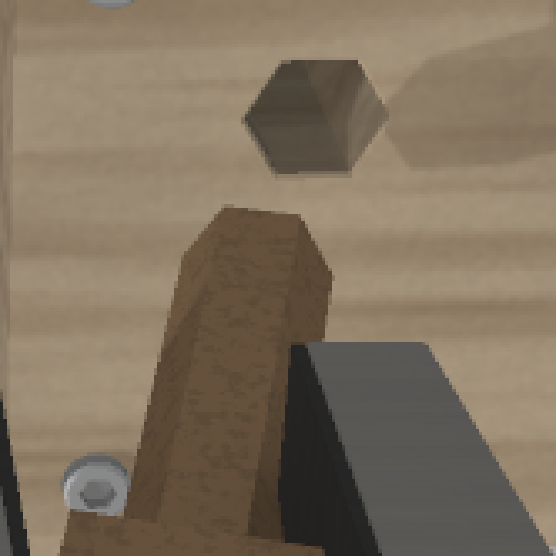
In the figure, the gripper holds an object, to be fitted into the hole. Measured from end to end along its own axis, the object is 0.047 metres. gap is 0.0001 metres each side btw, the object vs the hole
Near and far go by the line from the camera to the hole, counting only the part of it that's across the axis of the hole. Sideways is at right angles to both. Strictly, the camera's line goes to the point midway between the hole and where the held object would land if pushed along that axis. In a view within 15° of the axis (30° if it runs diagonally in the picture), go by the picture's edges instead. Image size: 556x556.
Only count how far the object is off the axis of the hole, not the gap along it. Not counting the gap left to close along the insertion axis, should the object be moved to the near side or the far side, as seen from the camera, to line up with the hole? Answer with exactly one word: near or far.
near
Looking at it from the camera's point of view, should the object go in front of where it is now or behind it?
front
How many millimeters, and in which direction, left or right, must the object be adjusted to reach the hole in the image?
6.1 mm, right
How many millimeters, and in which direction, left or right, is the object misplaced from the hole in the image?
6.1 mm, left
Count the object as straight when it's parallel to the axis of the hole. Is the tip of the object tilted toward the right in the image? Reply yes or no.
yes
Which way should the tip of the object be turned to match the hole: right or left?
Left
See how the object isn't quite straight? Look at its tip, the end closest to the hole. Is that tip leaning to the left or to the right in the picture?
Right
